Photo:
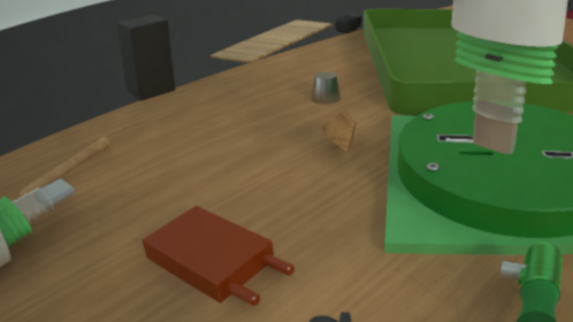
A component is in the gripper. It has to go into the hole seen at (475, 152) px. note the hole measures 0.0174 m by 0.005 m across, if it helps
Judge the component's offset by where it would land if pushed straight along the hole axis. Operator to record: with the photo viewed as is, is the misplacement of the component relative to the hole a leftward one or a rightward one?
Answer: Rightward

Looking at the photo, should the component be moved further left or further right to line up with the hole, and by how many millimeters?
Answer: Further left, 7 mm

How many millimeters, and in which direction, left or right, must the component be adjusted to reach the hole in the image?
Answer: 7 mm, left

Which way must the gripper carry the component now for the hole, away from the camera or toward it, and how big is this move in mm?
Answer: Away from the camera, 53 mm.

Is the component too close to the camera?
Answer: Yes.

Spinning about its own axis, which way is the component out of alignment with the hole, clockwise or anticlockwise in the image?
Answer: It's out clockwise.

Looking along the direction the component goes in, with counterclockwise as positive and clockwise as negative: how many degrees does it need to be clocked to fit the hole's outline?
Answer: 36°

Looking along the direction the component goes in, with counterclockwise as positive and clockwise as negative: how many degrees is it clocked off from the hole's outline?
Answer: -36°
